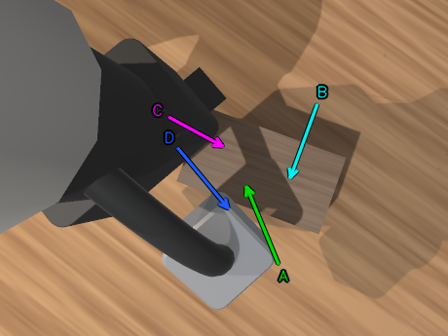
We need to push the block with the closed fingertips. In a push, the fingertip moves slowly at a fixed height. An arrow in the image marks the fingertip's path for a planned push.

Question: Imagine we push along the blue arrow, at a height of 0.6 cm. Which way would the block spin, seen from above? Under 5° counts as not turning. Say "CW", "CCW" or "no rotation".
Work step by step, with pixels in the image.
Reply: The push goes from (178, 148) to (227, 207).
In the image, it goes mostly down.
The center of mass is at (265, 170).
The push's line passes left of the center of mass.
Pushing down, left of the center of mass, turns it counterclockwise.
Answer: CCW
